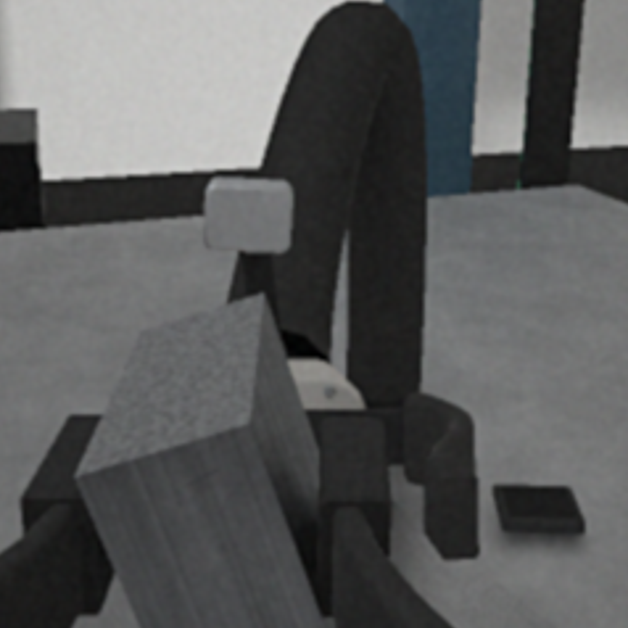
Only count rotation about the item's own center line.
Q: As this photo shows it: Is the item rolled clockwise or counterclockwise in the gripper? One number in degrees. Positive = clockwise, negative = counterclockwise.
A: -18.1

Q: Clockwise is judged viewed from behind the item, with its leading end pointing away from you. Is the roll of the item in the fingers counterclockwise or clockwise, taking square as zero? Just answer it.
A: Counterclockwise

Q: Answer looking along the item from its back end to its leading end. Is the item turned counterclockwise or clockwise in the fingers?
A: Counterclockwise
